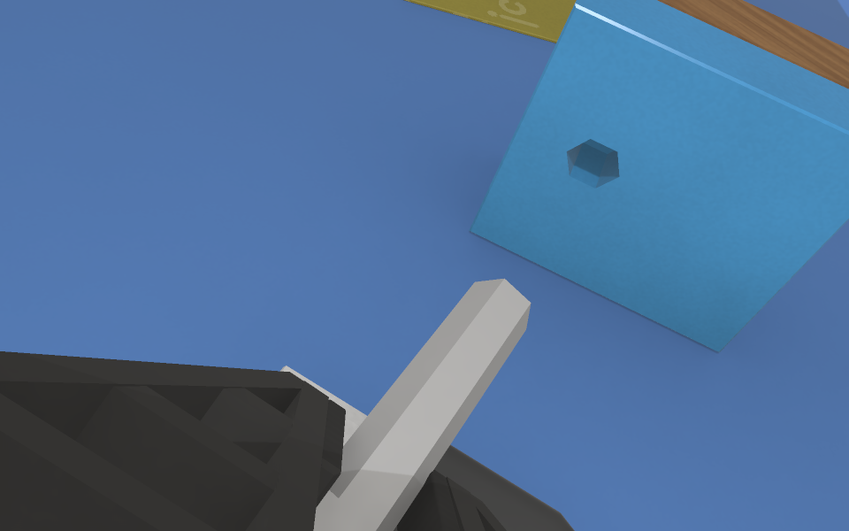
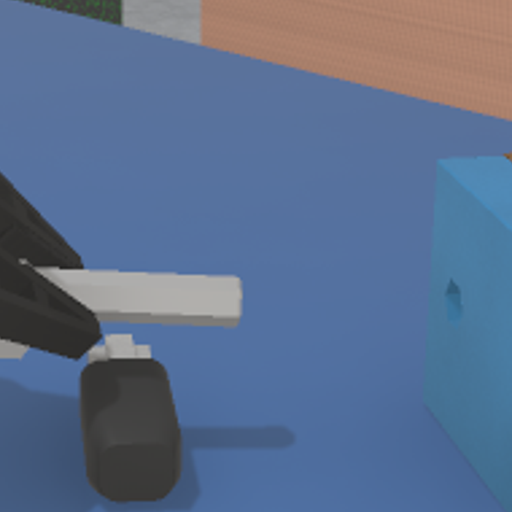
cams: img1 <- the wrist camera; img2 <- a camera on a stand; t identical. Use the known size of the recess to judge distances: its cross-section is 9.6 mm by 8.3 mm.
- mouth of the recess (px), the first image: [592, 164]
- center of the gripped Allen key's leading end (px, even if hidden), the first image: [502, 303]
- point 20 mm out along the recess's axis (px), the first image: [565, 237]
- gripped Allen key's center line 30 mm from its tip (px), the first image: [384, 465]
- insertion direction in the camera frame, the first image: [0.35, -0.63, 0.69]
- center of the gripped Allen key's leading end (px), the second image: [239, 302]
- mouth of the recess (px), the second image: [453, 304]
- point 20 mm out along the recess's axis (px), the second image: [348, 311]
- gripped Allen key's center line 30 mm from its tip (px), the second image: [72, 294]
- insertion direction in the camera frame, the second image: [0.97, -0.05, 0.22]
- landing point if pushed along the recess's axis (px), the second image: [445, 288]
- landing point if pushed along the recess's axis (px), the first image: [568, 146]
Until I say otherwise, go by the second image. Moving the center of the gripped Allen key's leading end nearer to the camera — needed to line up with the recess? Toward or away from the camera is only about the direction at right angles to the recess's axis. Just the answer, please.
yes
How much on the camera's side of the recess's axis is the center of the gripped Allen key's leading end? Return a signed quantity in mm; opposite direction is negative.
-4.1
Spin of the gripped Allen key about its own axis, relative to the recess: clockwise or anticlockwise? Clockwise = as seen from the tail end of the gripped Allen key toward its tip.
clockwise
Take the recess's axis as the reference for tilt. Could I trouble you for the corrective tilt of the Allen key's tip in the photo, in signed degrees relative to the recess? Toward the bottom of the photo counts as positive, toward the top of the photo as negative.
-6°
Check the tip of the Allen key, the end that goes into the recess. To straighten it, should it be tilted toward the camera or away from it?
Away from it
